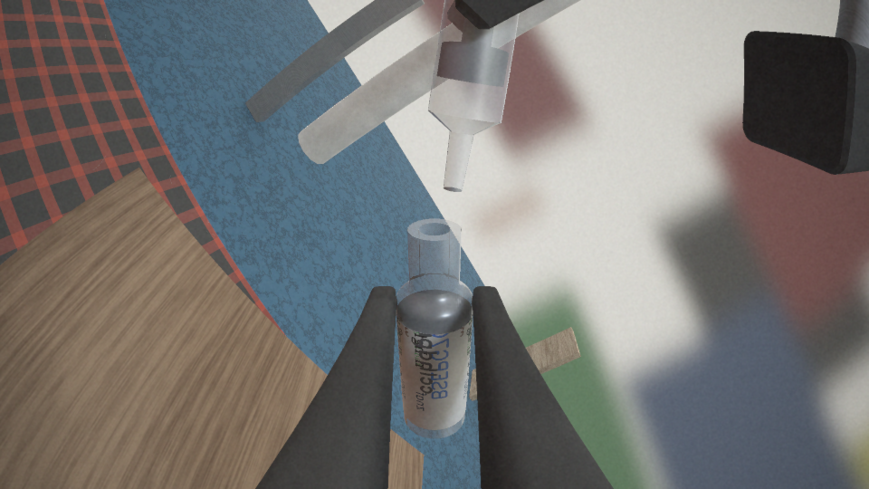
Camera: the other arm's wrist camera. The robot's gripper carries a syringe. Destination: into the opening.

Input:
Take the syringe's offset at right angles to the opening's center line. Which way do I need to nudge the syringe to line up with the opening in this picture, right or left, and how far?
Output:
Left, 3.3 mm

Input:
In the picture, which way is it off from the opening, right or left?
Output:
right

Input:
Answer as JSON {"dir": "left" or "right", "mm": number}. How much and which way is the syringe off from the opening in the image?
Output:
{"dir": "right", "mm": 3.3}

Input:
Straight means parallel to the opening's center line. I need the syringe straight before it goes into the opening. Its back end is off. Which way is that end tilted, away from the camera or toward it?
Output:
Away from the camera.

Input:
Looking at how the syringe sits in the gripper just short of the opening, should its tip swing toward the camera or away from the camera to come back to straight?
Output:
Its tip should swing 5° away from the camera.

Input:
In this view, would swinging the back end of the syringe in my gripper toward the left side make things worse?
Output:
No

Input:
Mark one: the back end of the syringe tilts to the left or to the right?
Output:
right
